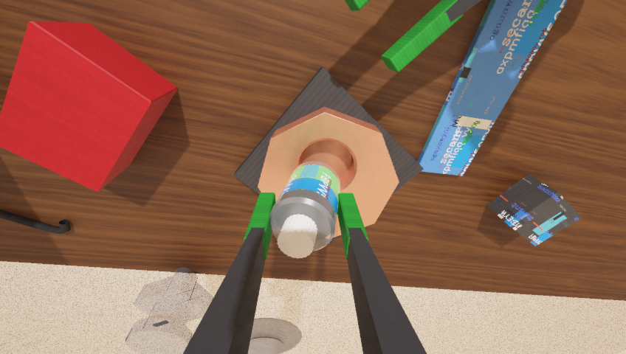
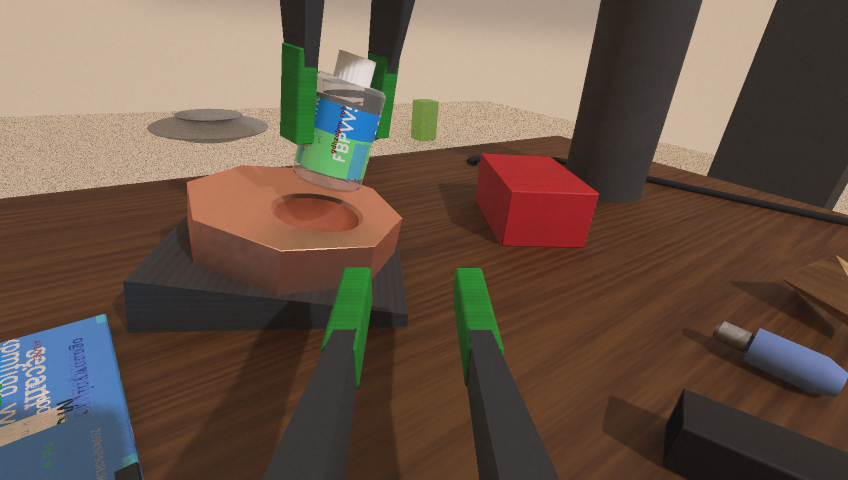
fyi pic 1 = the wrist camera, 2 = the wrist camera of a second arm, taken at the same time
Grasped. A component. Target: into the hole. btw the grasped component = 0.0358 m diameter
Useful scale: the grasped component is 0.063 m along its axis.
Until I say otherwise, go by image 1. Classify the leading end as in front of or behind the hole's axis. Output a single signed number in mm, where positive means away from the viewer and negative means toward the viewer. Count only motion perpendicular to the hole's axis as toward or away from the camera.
6
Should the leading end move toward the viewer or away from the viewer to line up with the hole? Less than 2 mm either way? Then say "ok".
toward
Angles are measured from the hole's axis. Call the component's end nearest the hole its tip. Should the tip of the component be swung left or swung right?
It should be swung left.
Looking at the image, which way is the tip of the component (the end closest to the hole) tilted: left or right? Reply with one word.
right
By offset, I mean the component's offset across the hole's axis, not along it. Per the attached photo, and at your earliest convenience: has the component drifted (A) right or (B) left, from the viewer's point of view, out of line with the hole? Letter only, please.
B
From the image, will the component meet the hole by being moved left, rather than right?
No
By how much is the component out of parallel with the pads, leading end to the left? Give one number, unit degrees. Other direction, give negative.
-11
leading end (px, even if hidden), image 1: [315, 183]
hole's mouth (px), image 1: [326, 168]
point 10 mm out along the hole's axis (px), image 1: [326, 173]
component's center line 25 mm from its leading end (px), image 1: [309, 201]
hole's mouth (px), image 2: [318, 211]
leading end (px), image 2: [326, 180]
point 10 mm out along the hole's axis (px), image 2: [320, 193]
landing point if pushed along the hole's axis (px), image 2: [323, 204]
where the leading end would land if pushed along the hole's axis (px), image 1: [316, 174]
